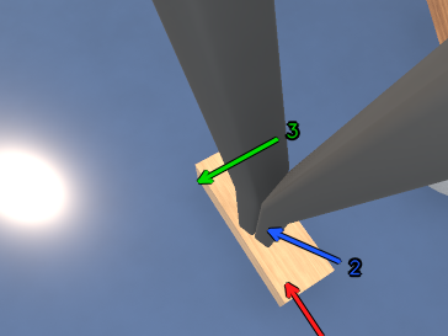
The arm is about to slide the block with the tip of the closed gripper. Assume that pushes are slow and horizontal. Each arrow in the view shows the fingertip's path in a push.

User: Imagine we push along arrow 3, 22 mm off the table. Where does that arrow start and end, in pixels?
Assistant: From (276, 139) to (200, 181)

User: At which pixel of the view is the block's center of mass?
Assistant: (259, 220)

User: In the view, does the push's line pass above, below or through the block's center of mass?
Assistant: Above it

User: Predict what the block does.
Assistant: It slides, and turns counterclockwise by about 35° (seen from above).
